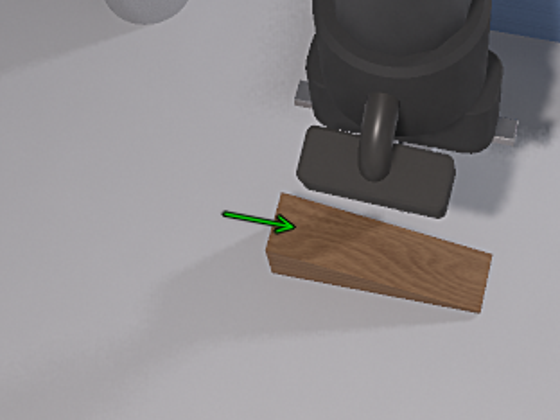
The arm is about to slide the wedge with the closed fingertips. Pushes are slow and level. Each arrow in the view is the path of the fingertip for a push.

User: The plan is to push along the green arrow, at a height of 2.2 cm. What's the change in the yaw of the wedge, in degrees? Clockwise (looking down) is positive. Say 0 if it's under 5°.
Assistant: 0
